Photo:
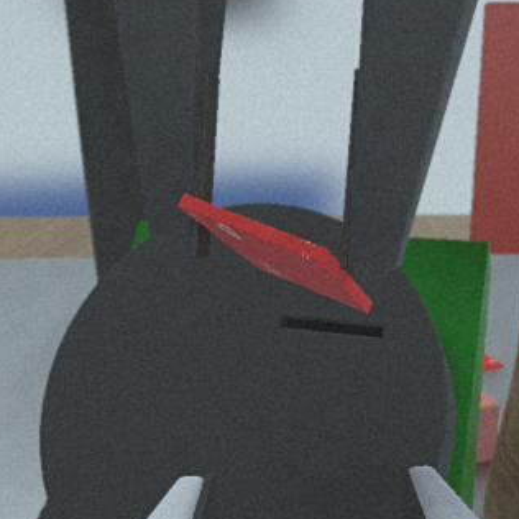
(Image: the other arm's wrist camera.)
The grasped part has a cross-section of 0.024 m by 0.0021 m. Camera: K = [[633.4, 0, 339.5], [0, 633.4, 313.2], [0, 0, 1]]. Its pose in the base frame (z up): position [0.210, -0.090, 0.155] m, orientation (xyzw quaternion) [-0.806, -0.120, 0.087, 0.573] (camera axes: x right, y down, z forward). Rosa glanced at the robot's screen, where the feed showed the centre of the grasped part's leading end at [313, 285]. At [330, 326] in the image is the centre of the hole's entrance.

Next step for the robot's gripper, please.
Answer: Tilt the grasped part's tail end 4° toward the top of the picture, pivoting on its leading end. Twist it 17° anticlockwise, as seen from its tail end. Move the grasped part 3.7 mm to the left and 0.6 mm toward the bottom of the picture. Then slide it straight in.
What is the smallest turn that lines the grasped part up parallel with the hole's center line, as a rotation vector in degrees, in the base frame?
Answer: [-4, 0, 0]
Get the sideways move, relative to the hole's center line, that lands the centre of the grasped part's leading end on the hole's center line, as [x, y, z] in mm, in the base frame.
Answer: [-3.6, -0.7, -1.0]
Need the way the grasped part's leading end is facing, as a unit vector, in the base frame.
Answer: [-0.01, 0.86, -0.51]
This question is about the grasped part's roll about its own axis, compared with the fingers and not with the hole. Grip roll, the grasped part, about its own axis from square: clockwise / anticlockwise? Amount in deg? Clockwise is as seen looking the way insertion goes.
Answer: clockwise, 17°
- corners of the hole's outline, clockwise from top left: [281, 316], [383, 326], [381, 337], [279, 326]
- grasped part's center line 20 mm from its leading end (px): [277, 252]
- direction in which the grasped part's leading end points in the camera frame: [0.25, 0.21, 0.95]
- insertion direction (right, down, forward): [0.24, 0.29, 0.93]
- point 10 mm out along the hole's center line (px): [318, 314]
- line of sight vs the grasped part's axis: 22°
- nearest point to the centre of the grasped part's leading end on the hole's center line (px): [294, 289]
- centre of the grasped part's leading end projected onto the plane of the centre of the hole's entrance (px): [346, 323]
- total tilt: 4°
